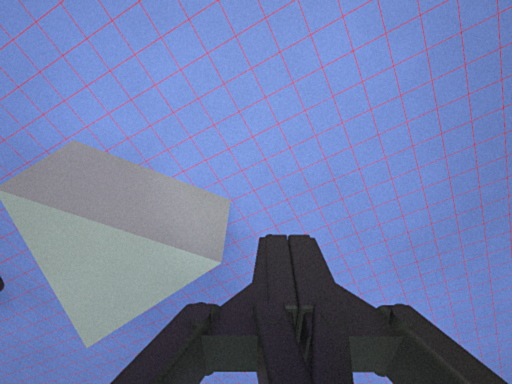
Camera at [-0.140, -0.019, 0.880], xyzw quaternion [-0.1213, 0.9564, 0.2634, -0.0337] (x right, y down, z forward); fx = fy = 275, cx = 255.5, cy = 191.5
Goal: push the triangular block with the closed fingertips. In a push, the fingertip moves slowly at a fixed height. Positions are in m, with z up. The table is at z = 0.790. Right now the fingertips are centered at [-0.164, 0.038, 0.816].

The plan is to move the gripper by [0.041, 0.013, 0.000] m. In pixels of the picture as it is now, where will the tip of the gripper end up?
[148, 259]

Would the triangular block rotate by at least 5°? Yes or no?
Yes

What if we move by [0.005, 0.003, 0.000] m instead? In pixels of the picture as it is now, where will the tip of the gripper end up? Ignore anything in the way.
[268, 257]

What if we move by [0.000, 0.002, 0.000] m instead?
[284, 258]
